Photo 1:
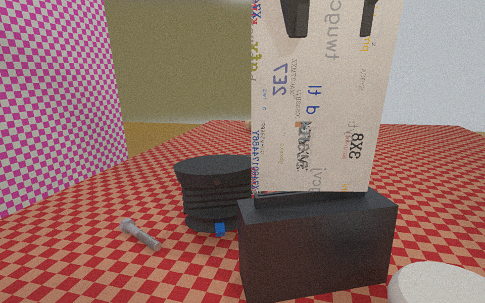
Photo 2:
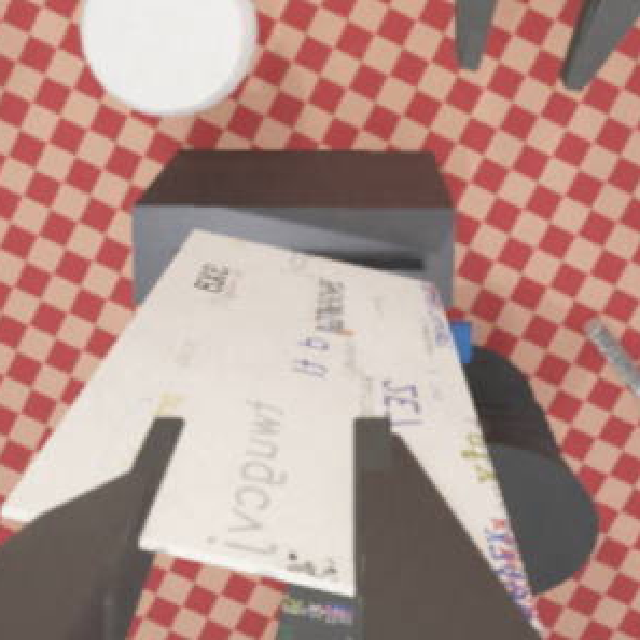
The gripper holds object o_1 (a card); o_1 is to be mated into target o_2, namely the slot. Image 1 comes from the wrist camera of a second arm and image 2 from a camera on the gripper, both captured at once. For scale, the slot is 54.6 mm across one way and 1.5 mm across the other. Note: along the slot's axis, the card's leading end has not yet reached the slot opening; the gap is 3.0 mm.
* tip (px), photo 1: [308, 191]
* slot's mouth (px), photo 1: [311, 190]
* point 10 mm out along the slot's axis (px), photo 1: [312, 171]
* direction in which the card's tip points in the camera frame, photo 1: [0.01, 0.93, 0.38]
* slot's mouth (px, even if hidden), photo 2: [295, 280]
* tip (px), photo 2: [314, 258]
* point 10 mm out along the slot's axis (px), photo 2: [291, 303]
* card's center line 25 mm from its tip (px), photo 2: [307, 307]
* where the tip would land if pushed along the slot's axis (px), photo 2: [315, 252]
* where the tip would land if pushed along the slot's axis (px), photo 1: [308, 196]
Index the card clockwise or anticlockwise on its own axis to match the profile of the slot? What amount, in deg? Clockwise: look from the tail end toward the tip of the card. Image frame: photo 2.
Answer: 12° anticlockwise
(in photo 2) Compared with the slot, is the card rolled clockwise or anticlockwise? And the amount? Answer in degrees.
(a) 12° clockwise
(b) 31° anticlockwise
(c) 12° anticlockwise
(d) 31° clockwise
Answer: a
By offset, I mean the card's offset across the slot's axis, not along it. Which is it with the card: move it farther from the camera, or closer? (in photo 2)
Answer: Move it farther from the camera, 7.0 mm.
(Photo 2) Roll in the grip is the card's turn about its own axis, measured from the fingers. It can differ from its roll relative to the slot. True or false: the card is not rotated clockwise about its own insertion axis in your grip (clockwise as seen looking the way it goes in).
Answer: False
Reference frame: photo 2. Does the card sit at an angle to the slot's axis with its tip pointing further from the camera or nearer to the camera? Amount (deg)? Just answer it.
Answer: 5° further
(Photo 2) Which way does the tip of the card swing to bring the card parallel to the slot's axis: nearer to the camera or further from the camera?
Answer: nearer
